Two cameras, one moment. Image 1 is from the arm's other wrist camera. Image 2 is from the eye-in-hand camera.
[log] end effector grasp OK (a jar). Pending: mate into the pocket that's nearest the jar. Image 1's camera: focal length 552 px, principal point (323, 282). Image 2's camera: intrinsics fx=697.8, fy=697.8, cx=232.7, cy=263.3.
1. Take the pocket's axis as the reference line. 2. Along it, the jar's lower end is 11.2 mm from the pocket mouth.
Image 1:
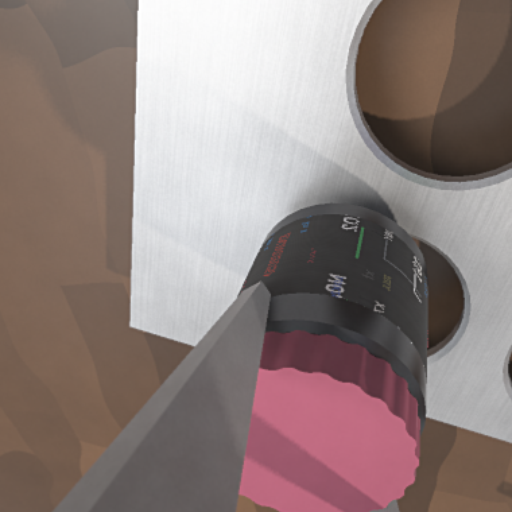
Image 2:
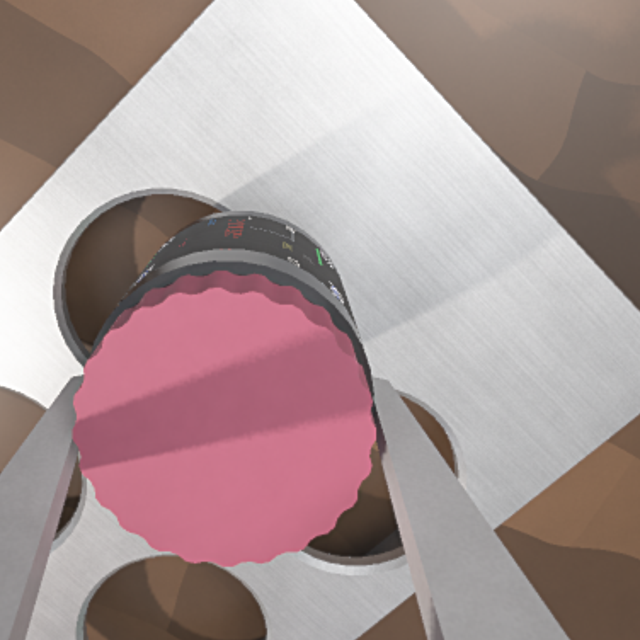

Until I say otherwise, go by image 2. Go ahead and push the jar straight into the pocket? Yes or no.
No. Move the jar 22.6 mm left and 5.6 mm away from the camera. Then push it straight in.
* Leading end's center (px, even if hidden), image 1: (341, 276)
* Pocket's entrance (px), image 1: (378, 306)
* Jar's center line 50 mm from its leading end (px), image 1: (317, 382)
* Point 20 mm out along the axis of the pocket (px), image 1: (372, 341)
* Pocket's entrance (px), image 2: (164, 300)
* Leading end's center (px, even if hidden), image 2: (242, 311)
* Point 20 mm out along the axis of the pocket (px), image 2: (155, 321)
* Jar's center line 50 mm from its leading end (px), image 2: (230, 383)
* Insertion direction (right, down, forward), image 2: [0.03, -0.24, 0.97]
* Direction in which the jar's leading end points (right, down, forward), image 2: [0.06, -0.24, 0.97]
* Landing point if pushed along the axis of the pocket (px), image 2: (242, 299)
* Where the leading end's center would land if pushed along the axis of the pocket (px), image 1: (346, 259)
